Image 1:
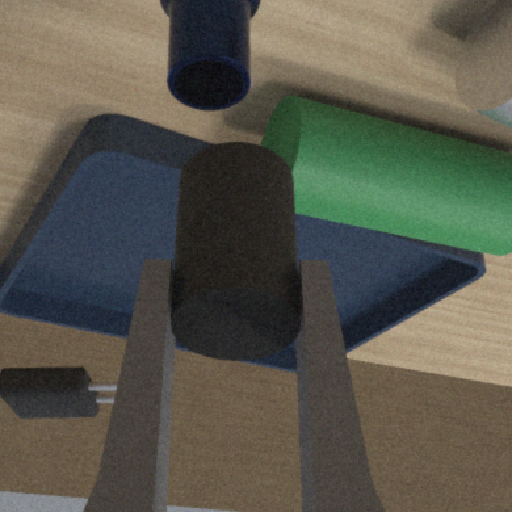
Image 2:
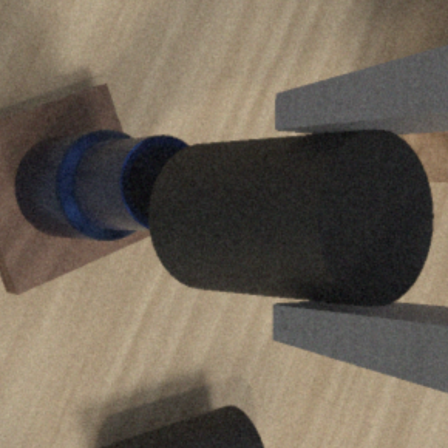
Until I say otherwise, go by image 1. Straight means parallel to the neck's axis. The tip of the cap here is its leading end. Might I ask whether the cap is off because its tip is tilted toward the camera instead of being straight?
No
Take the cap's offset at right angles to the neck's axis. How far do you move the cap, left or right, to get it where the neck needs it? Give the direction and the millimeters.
4.8 mm left
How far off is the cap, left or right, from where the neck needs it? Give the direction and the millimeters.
4.8 mm right
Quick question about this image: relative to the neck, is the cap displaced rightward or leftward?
It's displaced rightward.
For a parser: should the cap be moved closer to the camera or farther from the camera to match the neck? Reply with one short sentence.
It should be moved closer to the camera.
